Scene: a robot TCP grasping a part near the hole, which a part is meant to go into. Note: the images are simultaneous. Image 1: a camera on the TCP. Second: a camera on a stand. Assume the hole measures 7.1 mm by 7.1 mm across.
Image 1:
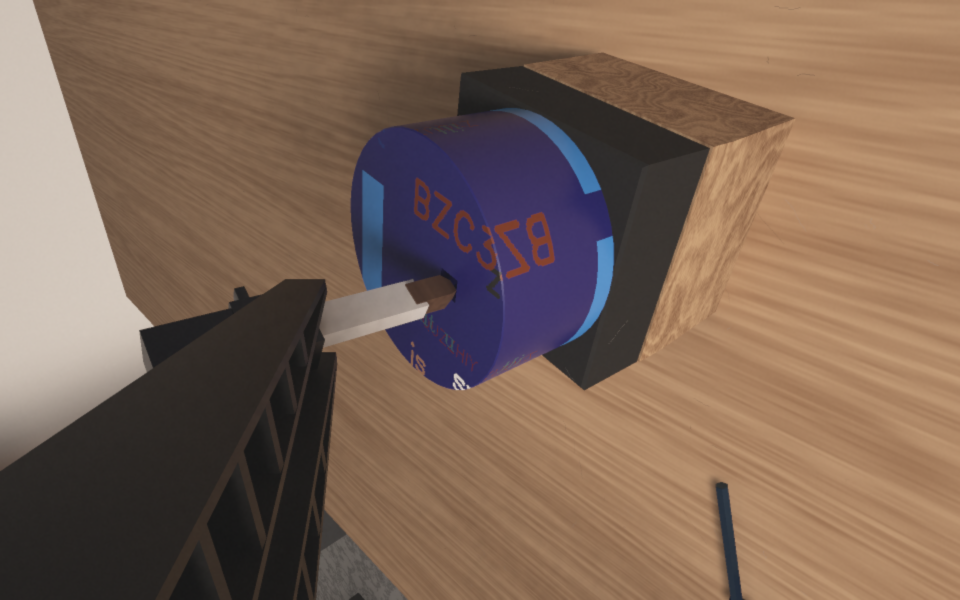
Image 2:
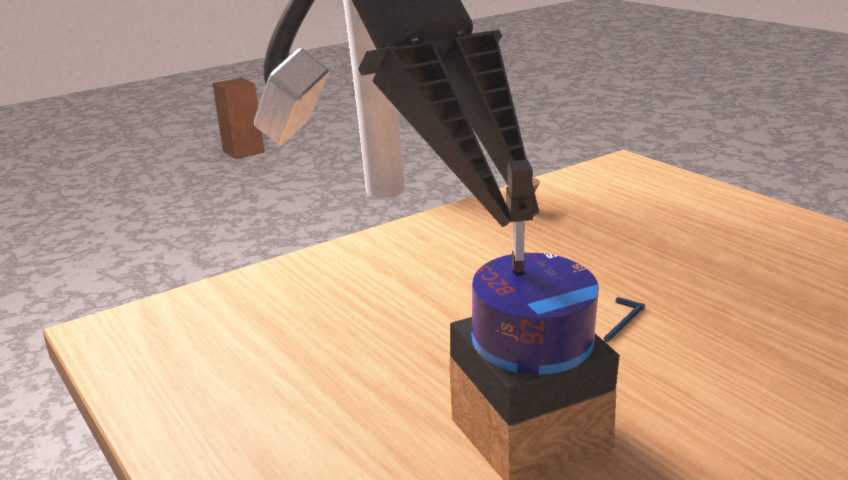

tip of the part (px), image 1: (451, 289)
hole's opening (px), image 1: (448, 285)
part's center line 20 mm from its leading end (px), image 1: (383, 308)
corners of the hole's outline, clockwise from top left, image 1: (441, 267), (457, 280), (455, 303), (439, 289)
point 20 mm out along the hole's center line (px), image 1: (382, 308)
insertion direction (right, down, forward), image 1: [0.78, -0.29, 0.55]
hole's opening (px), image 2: (519, 272)
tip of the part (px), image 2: (518, 270)
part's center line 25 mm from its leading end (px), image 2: (518, 236)
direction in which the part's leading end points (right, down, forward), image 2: [0.04, 0.85, 0.53]
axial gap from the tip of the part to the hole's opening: 0.3 mm
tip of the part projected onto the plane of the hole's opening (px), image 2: (518, 271)
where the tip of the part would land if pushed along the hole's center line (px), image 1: (452, 289)

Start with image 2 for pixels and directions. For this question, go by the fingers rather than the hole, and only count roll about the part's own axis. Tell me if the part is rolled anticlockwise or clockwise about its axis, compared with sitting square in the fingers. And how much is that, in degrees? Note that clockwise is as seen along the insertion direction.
clockwise, 27°

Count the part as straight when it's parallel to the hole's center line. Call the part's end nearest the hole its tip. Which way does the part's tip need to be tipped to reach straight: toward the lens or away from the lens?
Toward the lens, by 3°.

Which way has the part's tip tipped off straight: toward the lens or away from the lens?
Away from the lens, by 3°.

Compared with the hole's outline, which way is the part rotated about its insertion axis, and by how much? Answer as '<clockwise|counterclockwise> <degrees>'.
clockwise 19

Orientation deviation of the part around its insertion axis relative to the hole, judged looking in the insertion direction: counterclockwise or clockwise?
clockwise

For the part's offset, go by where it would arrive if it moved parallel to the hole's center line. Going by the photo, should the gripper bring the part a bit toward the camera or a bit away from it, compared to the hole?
A bit toward the camera, 1.5 mm.

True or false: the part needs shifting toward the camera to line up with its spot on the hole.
True

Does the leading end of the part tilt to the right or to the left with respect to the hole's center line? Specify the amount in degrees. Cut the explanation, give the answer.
right, 1°

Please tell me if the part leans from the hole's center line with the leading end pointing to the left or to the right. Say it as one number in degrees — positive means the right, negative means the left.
1

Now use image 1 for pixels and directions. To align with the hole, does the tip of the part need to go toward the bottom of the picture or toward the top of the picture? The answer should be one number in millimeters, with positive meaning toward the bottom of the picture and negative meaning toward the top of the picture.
-1.2

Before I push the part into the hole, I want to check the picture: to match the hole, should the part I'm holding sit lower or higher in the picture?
higher
